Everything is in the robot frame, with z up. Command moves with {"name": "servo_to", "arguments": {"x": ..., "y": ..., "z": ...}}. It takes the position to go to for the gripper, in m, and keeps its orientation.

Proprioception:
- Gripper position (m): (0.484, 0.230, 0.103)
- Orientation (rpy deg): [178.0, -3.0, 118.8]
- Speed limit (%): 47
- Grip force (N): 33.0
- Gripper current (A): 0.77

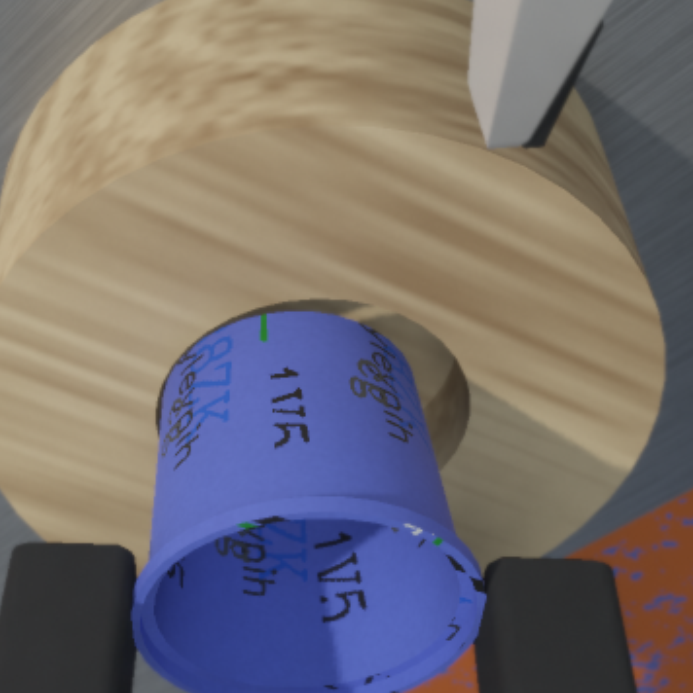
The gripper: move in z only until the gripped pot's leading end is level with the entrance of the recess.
{"name": "servo_to", "arguments": {"x": 0.484, "y": 0.230, "z": 0.102}}
